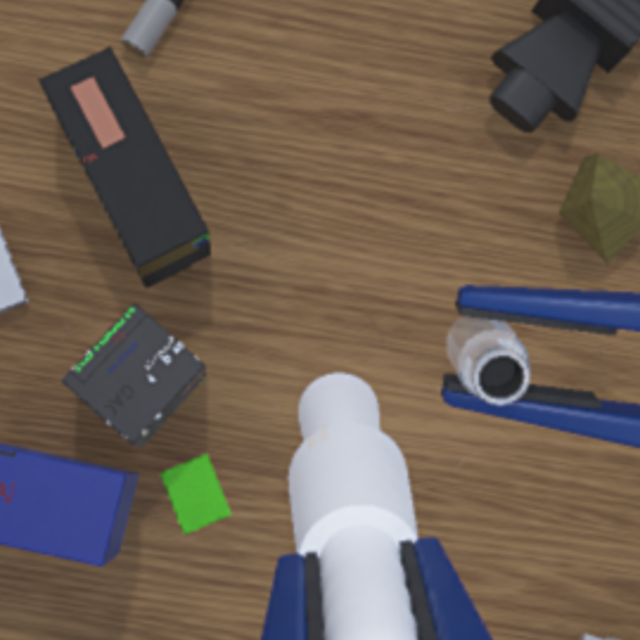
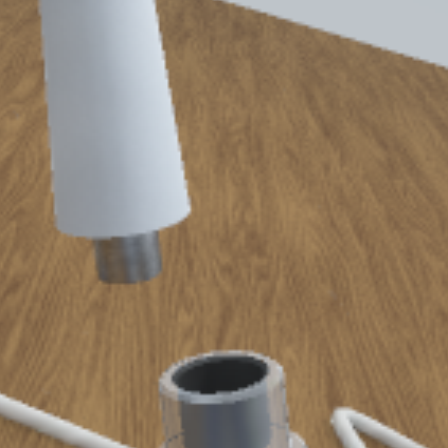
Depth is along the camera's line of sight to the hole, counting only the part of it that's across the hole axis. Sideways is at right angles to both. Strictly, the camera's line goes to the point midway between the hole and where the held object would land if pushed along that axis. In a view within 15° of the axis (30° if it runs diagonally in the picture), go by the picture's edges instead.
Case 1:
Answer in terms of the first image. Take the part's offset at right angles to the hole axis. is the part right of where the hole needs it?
no

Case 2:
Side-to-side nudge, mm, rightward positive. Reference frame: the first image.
30.5 mm

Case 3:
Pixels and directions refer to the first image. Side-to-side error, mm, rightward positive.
-30.5 mm
